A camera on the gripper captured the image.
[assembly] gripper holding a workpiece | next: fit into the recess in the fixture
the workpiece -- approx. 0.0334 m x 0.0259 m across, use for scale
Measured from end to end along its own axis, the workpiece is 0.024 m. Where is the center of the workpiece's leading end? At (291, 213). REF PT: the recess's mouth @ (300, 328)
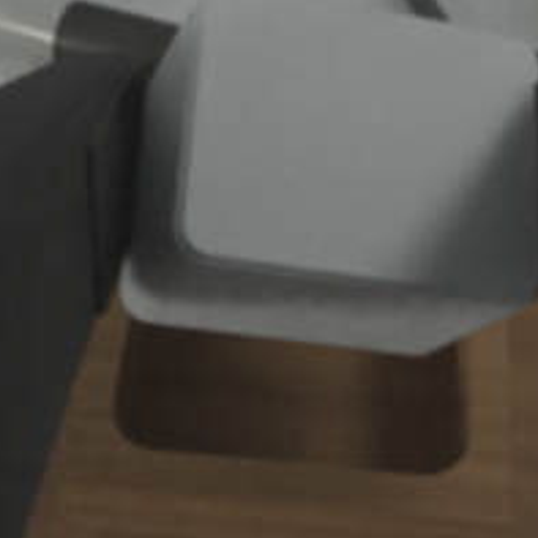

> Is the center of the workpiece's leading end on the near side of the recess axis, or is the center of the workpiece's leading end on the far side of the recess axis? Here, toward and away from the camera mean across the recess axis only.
far side
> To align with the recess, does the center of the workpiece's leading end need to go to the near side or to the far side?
near side
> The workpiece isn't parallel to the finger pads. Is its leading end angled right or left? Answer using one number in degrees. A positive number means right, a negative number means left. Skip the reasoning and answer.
-19
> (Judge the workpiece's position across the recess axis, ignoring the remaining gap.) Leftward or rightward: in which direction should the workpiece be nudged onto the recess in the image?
Rightward
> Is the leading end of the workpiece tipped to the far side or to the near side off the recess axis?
far side
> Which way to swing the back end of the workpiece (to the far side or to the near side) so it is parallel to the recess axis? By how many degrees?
far side, 13 deg
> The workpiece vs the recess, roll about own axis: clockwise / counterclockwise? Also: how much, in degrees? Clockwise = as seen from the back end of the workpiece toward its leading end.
counterclockwise, 4 deg
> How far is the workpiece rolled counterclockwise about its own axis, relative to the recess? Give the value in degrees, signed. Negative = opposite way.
4
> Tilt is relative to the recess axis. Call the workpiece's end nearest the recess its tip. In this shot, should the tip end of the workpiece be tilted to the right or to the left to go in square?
It should be tilted to the right.
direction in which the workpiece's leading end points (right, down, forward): [-0.32, 0.41, 0.85]
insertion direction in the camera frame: [-0.05, 0.64, 0.77]
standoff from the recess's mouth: 12.4 mm
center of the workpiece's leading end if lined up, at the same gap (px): (304, 272)
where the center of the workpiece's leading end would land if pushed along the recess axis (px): (288, 271)
